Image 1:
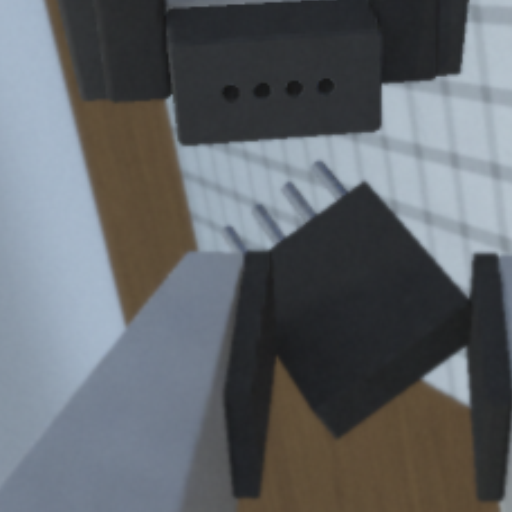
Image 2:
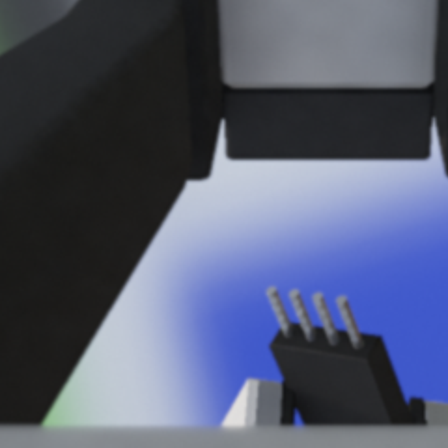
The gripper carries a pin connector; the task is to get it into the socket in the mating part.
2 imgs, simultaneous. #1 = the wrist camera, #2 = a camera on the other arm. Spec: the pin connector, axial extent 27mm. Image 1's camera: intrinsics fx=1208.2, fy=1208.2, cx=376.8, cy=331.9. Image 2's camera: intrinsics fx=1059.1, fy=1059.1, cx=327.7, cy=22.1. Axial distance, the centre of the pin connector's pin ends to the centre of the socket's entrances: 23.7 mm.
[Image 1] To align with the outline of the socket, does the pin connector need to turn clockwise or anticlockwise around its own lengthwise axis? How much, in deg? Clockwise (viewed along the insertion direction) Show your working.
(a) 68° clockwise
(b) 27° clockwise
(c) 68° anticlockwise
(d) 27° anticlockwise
Across its tip, its midline runs from (222, 235) to (323, 163)
Matched to the socket, that would run from (214, 214) to (329, 185)
So it's rolled about 27° anticlockwise
Answer: b

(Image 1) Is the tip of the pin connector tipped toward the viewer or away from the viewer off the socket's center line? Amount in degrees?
3° toward

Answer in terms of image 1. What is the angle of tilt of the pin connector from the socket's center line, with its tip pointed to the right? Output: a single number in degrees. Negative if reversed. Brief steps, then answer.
Tip at (272, 199)
20 mm back along its center line: (364, 320)
If it were straight, that would be at (295, 330)
The difference has a component of 69.0 px to the right
At about 12.17 px/mm, that's 69.0 / 12.17 = 5.7 mm
Its rear end leans asin(5.7 / 20) = 17° that way, so its tip points to the left
Answer: -17

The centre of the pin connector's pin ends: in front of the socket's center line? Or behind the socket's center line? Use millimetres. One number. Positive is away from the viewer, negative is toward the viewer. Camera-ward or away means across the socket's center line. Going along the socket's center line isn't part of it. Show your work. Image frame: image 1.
Image 1: tip at (272, 199), socket at (278, 90)
Image 2: tip at (305, 294), socket at (328, 132)
Let g be the gap along the axis, d the offset away from image 1's camera, and s the offset to the right in image 1
s ≈ -2.7 mm
In image 1 it looks 9.8 mm out along the axis: 0.47 g + 0.88 d + 0.02 s = 9.8
In image 2 it looks 20.5 mm out along the axis: 0.84 g - 0.54 d + 0.07 s = 20.5
Solving: g = 23.7 mm, d = -1.5 mm
Answer: -1.5

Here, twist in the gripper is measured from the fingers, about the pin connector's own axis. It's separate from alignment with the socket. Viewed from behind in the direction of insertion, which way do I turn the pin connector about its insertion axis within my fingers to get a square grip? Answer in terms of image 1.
Clockwise

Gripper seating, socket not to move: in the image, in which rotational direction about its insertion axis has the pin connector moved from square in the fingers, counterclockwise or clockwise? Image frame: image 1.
Counterclockwise
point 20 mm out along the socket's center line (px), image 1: (299, 185)
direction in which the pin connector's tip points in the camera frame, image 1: [-0.44, -0.58, 0.69]
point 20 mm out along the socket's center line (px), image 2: (328, 266)
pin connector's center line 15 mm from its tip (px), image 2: (339, 377)
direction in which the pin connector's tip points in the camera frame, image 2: [-0.29, -0.85, -0.45]
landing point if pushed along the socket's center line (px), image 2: (303, 137)
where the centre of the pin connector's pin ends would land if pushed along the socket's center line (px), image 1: (252, 83)

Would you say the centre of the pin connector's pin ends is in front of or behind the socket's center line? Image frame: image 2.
in front

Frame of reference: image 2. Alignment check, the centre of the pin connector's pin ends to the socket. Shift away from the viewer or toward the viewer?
away
